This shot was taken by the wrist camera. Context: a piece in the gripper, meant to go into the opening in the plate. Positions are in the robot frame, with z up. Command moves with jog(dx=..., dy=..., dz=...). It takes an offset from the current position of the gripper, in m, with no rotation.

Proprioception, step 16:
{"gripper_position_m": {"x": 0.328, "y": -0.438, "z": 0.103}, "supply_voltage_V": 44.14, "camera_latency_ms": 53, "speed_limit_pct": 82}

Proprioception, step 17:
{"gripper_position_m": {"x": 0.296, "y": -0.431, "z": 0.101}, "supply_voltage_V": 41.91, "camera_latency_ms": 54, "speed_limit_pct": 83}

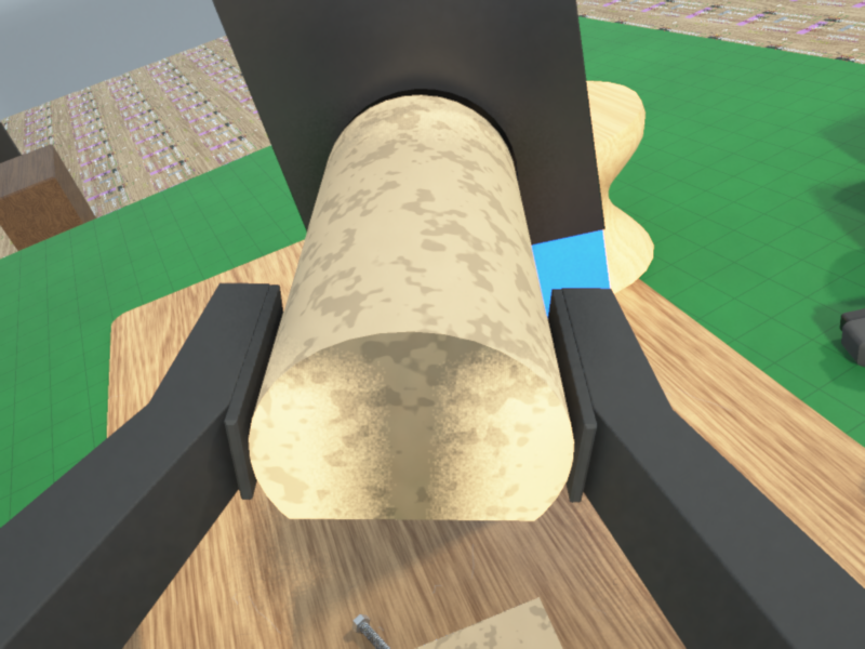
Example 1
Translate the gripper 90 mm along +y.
jog(dx=0.000, dy=0.090, dz=0.000)
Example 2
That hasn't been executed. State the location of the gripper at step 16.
{"x": 0.328, "y": -0.438, "z": 0.103}
